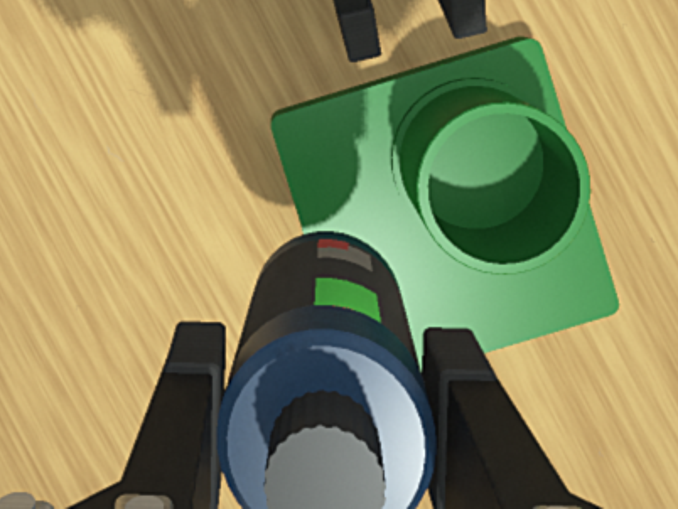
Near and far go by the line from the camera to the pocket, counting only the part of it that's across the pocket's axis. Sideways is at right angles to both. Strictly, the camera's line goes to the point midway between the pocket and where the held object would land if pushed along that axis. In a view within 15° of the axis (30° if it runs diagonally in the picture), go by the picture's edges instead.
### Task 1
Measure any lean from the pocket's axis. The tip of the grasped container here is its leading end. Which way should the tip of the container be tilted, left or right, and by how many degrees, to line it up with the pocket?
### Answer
Left, 2 degrees
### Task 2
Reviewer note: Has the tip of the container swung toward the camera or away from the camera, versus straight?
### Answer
The tip has swung 5° away from the camera.
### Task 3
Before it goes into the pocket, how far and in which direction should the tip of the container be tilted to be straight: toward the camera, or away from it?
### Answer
5° toward the camera
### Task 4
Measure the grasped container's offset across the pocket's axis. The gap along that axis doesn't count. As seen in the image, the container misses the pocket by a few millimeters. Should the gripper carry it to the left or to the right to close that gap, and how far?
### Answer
To the right, 51.9 mm
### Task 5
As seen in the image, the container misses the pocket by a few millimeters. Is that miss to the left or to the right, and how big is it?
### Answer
To the left, 51.9 mm
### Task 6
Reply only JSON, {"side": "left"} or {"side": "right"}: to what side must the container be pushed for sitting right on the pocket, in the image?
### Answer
{"side": "right"}
